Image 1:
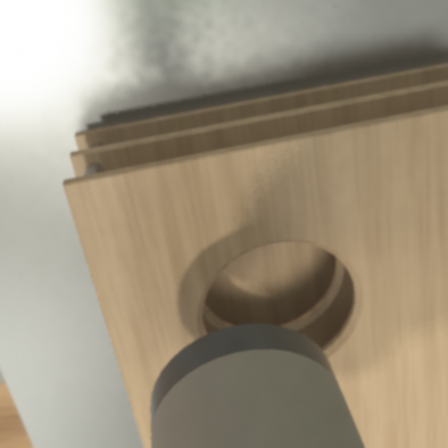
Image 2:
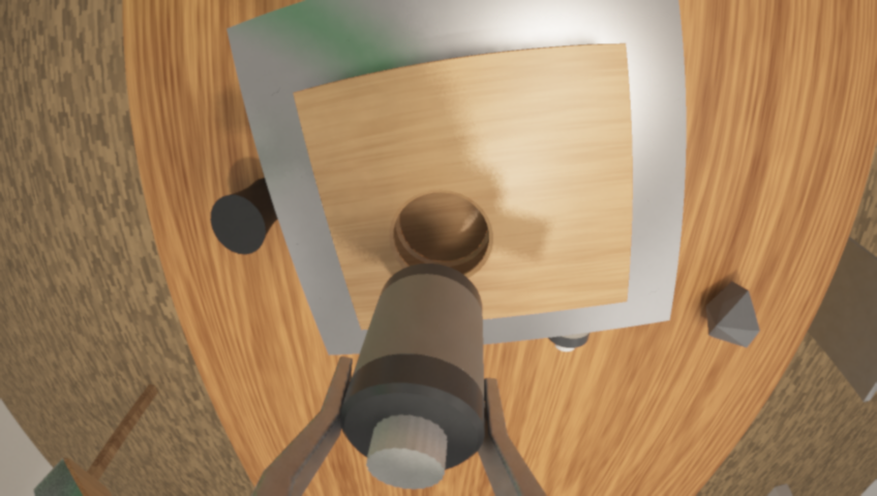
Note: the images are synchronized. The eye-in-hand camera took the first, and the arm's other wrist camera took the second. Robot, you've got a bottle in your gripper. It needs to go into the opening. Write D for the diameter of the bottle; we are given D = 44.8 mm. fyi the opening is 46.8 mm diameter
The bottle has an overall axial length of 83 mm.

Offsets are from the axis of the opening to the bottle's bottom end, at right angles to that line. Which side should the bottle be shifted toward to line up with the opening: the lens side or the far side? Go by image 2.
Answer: the lens side
